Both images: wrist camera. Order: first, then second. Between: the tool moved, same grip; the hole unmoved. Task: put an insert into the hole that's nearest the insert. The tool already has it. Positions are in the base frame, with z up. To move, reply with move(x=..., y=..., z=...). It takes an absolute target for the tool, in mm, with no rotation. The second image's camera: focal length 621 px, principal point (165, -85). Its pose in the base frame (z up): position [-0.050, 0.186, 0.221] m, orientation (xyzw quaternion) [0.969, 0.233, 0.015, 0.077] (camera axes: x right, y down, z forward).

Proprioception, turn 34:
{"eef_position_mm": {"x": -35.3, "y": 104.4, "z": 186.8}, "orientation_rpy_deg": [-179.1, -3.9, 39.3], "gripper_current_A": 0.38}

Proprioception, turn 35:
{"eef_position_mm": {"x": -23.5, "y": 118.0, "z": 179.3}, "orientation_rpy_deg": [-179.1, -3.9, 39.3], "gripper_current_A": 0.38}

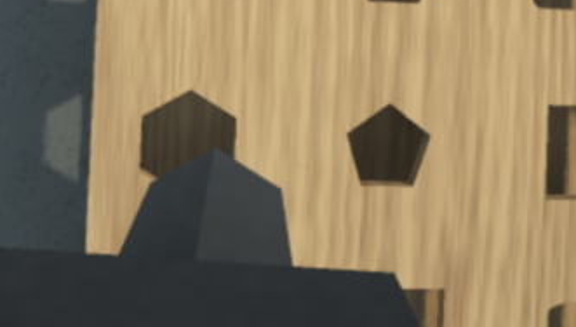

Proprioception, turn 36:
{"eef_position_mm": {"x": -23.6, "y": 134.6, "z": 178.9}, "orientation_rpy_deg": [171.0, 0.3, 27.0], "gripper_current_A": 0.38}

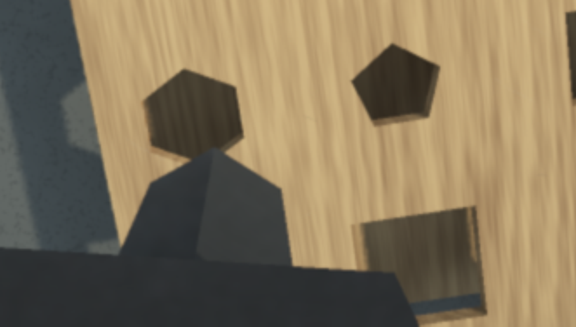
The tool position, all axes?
{"x": -23.6, "y": 134.6, "z": 178.9}
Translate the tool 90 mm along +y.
move(x=-23.6, y=224.6, z=178.9)
